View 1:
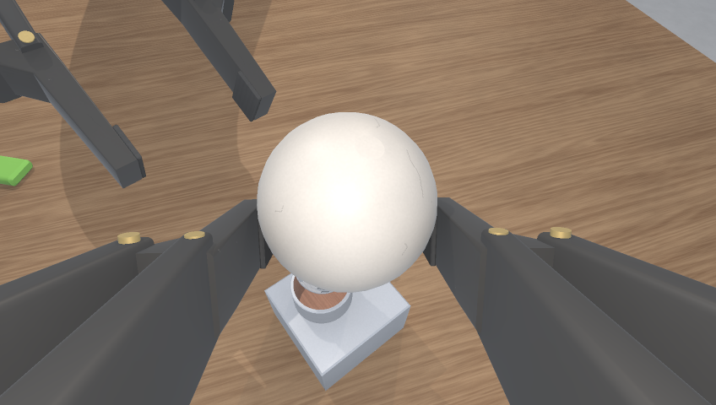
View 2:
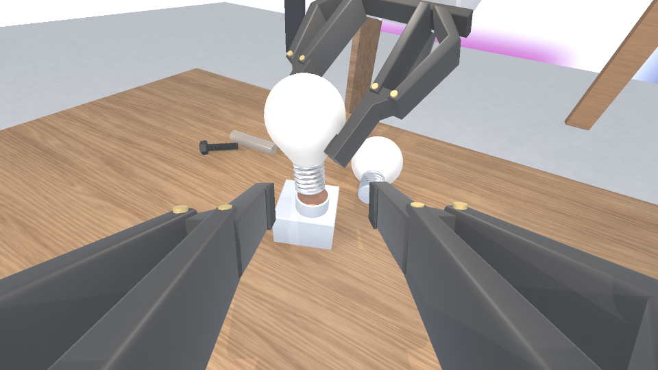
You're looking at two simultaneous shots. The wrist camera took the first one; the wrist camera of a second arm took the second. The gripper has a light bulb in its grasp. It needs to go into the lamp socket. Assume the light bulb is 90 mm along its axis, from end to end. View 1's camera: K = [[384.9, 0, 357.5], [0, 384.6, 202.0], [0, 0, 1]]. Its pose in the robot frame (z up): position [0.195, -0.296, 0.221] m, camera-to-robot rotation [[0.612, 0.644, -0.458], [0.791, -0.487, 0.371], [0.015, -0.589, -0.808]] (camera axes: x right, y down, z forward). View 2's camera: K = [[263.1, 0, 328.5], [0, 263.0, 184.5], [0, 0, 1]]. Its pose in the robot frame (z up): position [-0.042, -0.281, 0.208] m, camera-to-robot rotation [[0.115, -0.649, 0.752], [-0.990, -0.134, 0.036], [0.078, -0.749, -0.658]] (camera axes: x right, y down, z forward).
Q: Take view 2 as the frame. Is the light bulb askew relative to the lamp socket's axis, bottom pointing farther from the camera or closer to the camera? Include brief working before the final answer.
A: If it were straight, the light bulb would be seen about 48° from end-on
It's seen about 60° from end-on
Its top leans 60 - 48 = 12° farther from the camera, so its bottom points closer to the camera
=> closer
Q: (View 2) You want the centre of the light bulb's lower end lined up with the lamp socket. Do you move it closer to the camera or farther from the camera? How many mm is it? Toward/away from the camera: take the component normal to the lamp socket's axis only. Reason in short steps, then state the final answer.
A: View 2: bottom at (310,187), lamp socket at (312,194)
View 1: bottom at (321,268), lamp socket at (321,282)
Let g be the gap along the axis, d the offset away from view 2's camera, and s the offset to the right in view 2
s ≈ -2.3 mm
In view 2 it looks 5.7 mm out along the axis: 0.73 g + 0.69 d = 5.7
In view 1 it looks 6.5 mm out along the axis: 0.42 g - 0.75 d - 0.52 s = 6.5
Solving: g = 9.5 mm, d = -1.8 mm
=> farther, 1.8 mm
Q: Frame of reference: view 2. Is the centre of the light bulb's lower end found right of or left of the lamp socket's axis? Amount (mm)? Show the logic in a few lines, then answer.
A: Bottom at (310,187), lamp socket at (312,194)
Gap along the axis ≈ 9.6 mm
Pushed straight in, it lands at (310,195)
Its miss has a component of 2.6 px left
Scale that way ≈ 1.15 px/mm
Offset = 2.6 / 1.15 = 2.3 mm
=> left, 2.3 mm
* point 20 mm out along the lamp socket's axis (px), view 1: (318,263)
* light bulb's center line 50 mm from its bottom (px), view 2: (306,130)
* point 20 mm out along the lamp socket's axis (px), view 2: (313,176)
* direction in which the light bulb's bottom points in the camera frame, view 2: [0.02, 0.87, 0.50]
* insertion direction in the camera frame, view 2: [-0.08, 0.75, 0.66]
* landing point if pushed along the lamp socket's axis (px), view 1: (322,277)
